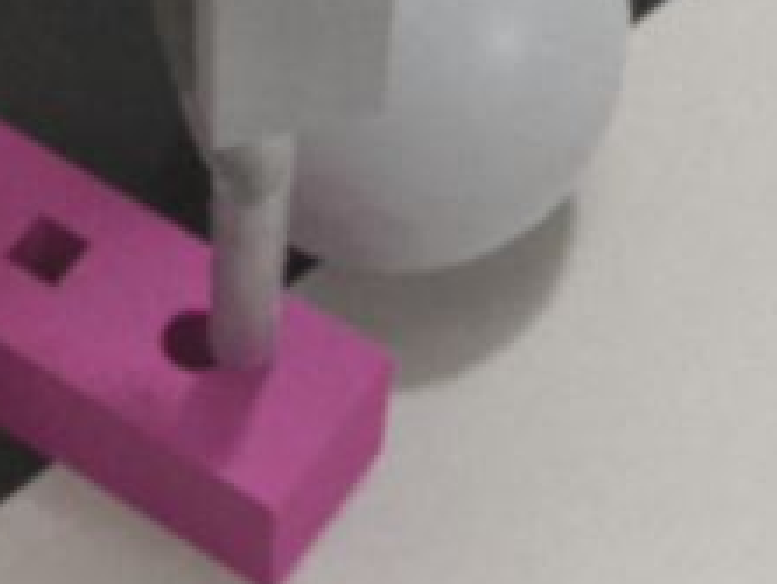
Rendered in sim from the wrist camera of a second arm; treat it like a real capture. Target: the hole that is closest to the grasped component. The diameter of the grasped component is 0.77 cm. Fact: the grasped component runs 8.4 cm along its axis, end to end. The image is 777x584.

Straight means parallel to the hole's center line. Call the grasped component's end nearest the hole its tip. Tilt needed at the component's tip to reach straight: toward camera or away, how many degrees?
Toward, 5°
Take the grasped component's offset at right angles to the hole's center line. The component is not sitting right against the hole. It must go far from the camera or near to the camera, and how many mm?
Far from the camera, by 1.6 mm.
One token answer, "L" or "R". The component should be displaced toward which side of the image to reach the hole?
L
